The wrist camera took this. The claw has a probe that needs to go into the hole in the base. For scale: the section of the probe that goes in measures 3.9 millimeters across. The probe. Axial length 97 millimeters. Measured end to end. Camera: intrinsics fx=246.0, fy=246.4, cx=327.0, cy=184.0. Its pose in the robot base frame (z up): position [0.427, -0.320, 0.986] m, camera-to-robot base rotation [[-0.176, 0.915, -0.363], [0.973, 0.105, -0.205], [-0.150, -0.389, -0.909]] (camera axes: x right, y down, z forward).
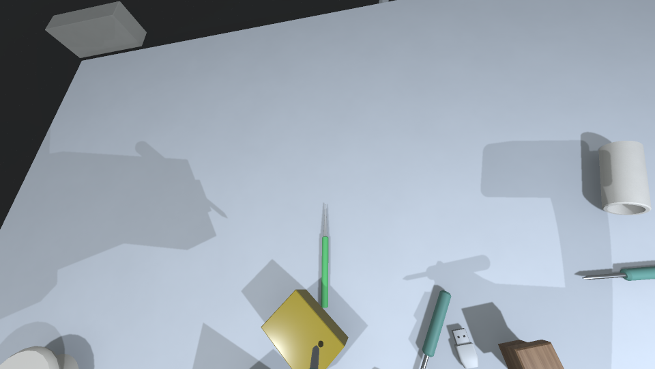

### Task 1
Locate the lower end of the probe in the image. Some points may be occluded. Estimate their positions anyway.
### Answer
(316, 345)

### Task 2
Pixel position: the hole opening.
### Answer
(320, 343)

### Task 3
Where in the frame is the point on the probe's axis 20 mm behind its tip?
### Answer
(314, 362)

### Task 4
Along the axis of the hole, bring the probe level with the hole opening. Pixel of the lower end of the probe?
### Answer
(335, 325)

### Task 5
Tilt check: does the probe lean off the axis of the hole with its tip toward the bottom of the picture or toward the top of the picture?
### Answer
Up

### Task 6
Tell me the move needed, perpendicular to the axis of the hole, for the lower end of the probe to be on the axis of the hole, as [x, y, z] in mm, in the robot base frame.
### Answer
[16.4, -10.2, 0.0]

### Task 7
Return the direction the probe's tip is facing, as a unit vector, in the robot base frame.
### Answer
[-0.14, -0.18, -0.97]

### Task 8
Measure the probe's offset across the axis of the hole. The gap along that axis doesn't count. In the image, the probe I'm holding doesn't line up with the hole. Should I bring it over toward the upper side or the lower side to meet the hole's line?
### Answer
lower

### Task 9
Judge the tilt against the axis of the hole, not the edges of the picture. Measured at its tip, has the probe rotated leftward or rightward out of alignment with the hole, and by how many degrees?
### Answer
Leftward, 9°

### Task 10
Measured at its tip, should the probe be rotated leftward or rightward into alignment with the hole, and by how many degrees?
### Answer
Rightward, 9°

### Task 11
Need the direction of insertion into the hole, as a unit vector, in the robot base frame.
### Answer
[0.00, 0.00, -1.00]

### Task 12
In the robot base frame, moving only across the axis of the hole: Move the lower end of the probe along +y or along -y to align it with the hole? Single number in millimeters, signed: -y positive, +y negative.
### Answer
10.2

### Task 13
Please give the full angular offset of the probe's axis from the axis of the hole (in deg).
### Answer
13°
